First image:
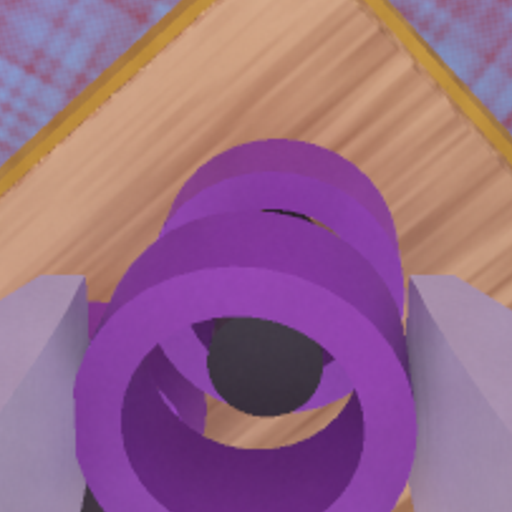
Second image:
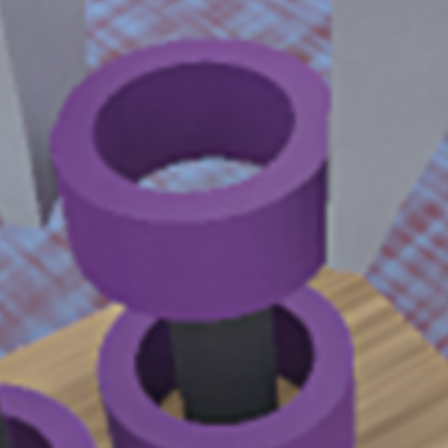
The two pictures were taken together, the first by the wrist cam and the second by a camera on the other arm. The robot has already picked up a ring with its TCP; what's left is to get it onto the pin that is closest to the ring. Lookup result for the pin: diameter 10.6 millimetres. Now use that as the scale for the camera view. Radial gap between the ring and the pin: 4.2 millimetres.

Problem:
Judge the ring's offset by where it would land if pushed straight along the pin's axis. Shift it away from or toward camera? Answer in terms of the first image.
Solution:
Away
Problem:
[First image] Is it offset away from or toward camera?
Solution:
Toward
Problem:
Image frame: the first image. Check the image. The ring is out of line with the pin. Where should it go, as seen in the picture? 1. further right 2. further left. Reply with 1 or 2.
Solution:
1
